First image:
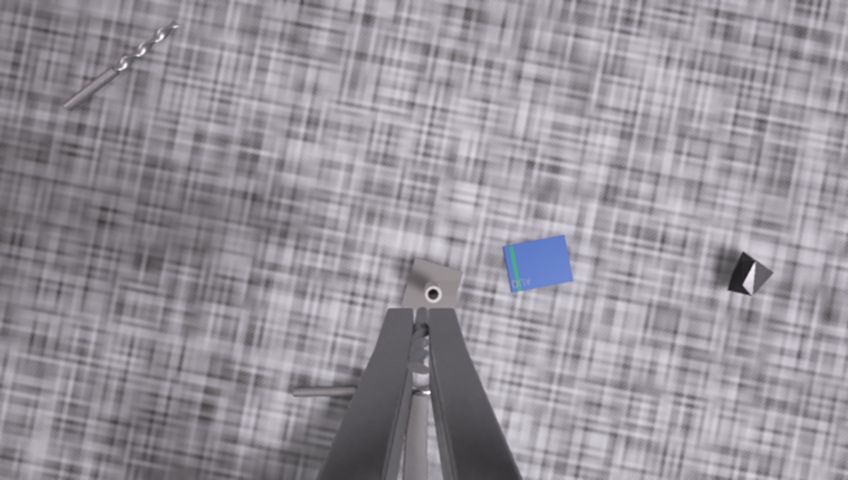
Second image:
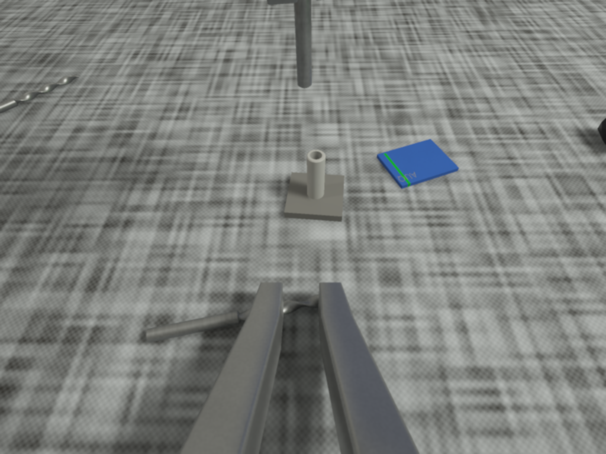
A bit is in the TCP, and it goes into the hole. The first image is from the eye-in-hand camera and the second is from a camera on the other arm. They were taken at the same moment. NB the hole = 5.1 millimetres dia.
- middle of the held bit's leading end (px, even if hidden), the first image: [422, 313]
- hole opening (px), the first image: [433, 294]
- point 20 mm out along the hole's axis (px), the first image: [434, 300]
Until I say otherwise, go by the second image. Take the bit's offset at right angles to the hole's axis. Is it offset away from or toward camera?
Toward
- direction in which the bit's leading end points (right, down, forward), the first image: [0.01, 0.03, 1.00]
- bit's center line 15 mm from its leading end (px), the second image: [303, 36]
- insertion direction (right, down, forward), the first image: [0.00, 0.00, 1.00]
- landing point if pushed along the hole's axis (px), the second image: [305, 161]
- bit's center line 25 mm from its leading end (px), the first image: [421, 325]
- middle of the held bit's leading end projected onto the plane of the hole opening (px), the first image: [422, 300]
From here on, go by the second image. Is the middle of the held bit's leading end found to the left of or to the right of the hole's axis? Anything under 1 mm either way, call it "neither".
left
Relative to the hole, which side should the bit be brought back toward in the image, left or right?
Right
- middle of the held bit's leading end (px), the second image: [304, 85]
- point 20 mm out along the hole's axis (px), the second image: [316, 112]
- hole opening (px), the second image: [316, 155]
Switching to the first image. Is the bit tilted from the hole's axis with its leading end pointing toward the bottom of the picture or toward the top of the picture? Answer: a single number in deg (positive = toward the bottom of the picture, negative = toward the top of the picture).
1
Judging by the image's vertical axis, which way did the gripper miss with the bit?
Down
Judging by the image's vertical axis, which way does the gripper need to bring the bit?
Up
